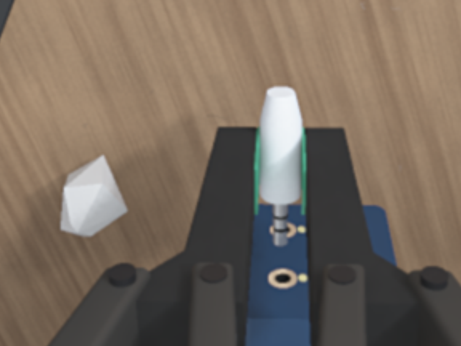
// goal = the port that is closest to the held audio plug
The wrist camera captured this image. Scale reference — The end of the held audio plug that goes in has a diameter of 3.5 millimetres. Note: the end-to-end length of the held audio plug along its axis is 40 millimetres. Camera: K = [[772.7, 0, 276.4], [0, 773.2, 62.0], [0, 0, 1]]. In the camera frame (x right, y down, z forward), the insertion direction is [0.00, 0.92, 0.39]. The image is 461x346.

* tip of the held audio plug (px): (280, 243)
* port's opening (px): (282, 278)
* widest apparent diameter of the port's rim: 17 px
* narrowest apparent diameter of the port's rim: 11 px
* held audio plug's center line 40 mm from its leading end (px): (280, 93)
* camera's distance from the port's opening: 19.6 cm
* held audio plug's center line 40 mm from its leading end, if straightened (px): (281, 95)
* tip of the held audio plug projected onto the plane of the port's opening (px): (280, 268)
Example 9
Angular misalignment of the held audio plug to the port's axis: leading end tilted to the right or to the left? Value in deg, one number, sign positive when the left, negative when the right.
0
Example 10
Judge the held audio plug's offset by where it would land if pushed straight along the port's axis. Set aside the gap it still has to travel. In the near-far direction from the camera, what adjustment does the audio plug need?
Move it nearer the camera.
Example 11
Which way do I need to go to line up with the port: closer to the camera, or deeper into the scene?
Closer to the camera.
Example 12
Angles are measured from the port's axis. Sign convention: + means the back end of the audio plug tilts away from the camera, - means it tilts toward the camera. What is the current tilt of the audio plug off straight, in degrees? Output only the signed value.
+2
